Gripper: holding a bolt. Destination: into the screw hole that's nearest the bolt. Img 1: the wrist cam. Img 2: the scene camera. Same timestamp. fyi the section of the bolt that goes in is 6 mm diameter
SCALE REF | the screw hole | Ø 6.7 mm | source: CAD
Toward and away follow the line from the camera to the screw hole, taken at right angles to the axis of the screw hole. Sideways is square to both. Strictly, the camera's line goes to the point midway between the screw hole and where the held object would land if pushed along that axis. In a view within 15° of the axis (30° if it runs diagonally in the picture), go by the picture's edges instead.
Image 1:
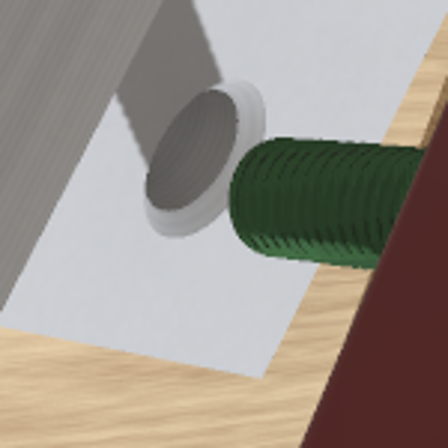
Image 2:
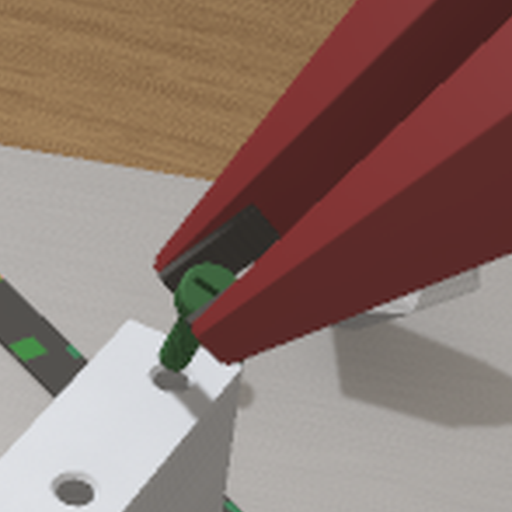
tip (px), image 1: (273, 196)
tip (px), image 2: (173, 357)
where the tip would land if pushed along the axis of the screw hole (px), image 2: (171, 376)

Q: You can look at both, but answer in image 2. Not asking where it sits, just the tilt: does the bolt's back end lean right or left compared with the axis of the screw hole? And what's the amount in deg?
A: right, 11 degrees
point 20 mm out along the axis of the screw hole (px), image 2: (182, 290)

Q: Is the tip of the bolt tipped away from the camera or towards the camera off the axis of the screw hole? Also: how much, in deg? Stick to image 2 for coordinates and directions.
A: away, 24 degrees

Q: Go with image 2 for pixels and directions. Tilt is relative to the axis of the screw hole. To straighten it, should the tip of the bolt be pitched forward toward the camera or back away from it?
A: The tip should be pitched forward toward the camera.

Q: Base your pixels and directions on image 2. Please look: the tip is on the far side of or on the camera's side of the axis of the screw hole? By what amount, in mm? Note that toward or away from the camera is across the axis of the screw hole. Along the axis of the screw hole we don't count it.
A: 0.0 mm
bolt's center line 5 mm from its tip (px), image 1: (336, 202)
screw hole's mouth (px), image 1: (206, 158)
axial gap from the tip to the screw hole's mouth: 4.5 mm
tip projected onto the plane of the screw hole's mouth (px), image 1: (207, 158)
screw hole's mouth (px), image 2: (172, 377)
